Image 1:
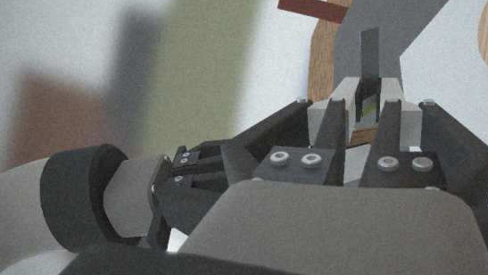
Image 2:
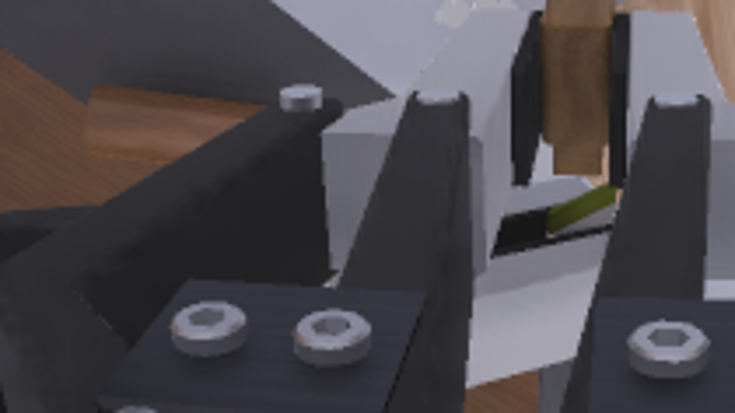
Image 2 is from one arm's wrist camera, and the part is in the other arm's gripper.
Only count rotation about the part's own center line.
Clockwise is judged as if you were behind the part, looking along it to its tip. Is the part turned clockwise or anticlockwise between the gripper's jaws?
clockwise

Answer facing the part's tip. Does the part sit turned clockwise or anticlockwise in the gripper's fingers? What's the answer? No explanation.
anticlockwise

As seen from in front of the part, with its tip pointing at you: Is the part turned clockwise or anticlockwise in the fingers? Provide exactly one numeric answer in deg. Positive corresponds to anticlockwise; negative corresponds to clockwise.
30

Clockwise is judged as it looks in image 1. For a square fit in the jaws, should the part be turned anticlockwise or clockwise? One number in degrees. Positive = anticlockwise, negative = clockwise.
30
